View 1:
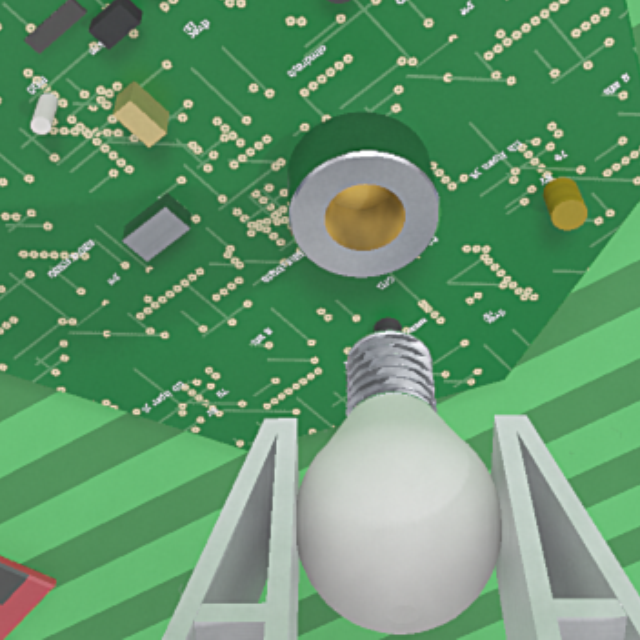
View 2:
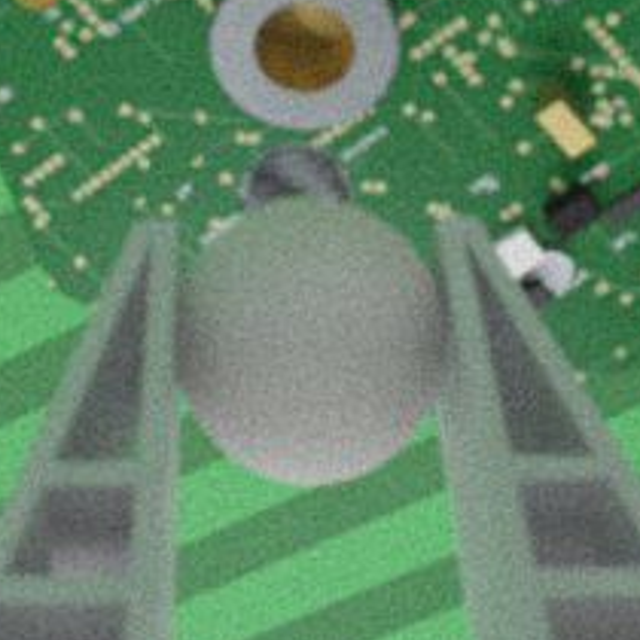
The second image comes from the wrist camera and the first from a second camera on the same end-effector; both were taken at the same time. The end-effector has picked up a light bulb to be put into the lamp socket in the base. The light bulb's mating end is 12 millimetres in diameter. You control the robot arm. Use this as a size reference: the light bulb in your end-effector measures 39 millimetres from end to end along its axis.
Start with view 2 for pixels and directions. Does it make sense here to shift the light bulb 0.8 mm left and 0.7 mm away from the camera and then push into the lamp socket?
No. That move goes the wrong way. Tilt the light bulb's tail end 3 degrees left and 4 degrees away from the camera, pivoting on its leading end. Move the light bulb 0.8 mm right and 0.7 mm away from the camera. Then guide it straight in.
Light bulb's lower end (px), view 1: (388, 359)
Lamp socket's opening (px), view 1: (365, 218)
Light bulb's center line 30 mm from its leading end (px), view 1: (399, 545)
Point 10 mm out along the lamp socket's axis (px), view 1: (369, 255)
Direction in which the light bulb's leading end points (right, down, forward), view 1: [-0.01, -0.57, 0.82]
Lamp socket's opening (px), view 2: (304, 48)
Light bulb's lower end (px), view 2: (296, 188)
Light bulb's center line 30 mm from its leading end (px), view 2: (311, 359)
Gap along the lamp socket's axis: 32.9 mm
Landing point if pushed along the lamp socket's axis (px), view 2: (298, 43)
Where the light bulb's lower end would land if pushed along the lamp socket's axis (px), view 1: (369, 221)
